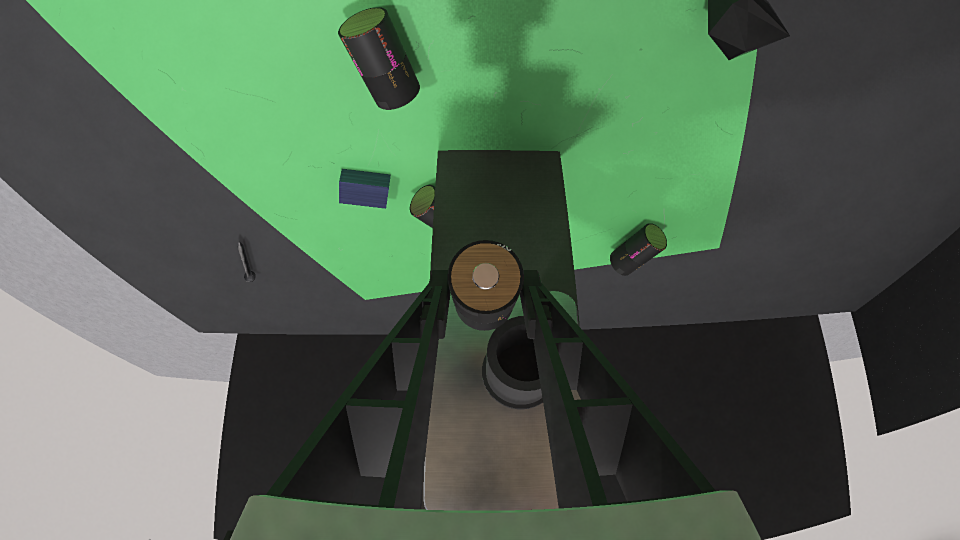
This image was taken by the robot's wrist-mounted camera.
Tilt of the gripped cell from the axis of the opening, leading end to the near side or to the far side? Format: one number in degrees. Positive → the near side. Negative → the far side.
-13.9
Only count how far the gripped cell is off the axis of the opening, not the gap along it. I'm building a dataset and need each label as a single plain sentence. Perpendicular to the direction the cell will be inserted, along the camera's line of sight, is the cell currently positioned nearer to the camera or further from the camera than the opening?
It is positioned further from the camera.
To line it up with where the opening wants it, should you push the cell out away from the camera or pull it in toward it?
Pull in
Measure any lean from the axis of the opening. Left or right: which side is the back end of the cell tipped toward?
Right
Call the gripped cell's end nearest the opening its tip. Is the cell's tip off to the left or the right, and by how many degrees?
The left, 2.2°
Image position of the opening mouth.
(526, 352)
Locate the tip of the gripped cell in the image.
(484, 301)
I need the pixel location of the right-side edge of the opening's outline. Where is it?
(556, 356)
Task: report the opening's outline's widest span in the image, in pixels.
60
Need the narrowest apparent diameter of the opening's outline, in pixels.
56
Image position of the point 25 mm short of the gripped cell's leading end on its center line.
(484, 290)
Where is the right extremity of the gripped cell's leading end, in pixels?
(513, 305)
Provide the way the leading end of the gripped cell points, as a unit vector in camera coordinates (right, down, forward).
[0.00, 0.22, 0.97]
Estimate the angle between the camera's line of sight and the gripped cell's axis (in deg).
9.8
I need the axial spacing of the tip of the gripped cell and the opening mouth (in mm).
6.4
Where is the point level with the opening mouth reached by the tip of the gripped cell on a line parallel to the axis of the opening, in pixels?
(484, 307)
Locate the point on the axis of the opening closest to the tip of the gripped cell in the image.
(528, 347)
